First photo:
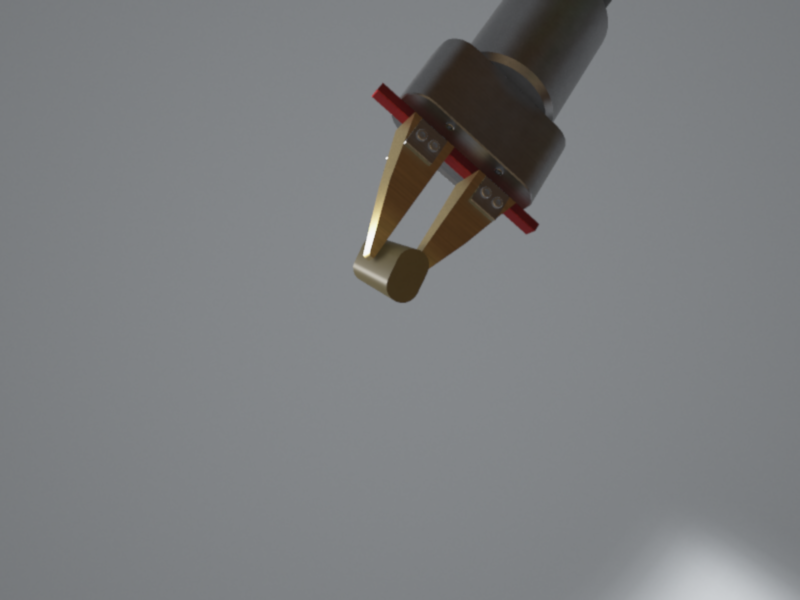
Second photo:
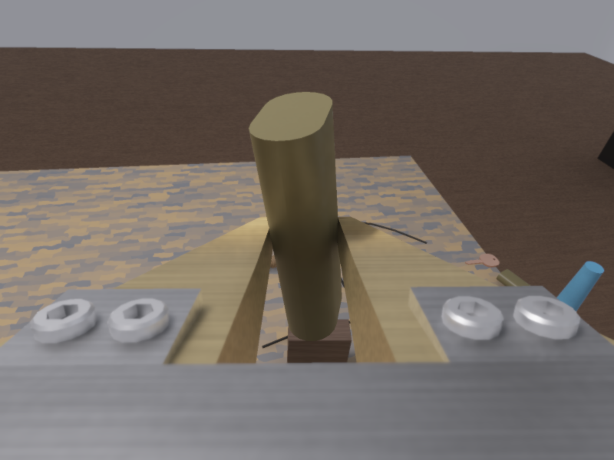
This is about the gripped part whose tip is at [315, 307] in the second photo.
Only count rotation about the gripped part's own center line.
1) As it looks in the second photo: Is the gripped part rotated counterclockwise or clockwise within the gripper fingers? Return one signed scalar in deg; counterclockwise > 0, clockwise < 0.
-13
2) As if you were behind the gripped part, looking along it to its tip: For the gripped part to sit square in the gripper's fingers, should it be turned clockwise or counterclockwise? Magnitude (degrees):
Counterclockwise, 13 degrees
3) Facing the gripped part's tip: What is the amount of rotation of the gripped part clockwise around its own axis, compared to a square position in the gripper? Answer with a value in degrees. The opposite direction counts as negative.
-13
